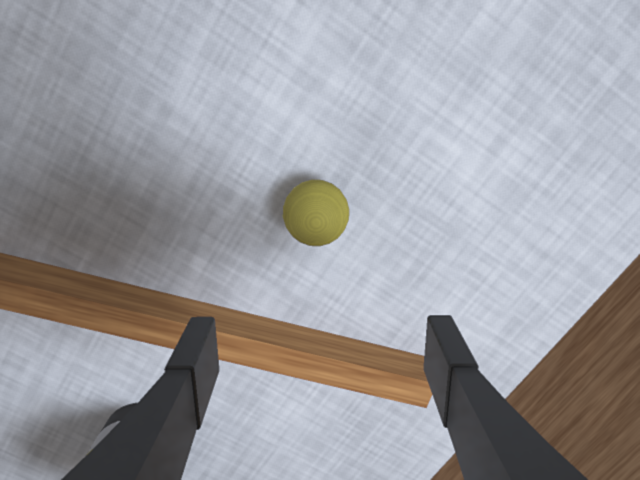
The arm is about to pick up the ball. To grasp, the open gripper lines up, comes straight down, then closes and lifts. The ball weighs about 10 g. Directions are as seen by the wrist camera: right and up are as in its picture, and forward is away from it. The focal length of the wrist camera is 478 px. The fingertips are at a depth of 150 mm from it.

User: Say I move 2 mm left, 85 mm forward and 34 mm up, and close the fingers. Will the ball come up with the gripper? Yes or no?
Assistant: Yes

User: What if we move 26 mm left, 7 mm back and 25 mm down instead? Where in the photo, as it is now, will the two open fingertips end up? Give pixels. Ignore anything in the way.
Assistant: (127, 434) and (344, 432)

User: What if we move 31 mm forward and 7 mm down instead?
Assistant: (235, 345) and (406, 344)
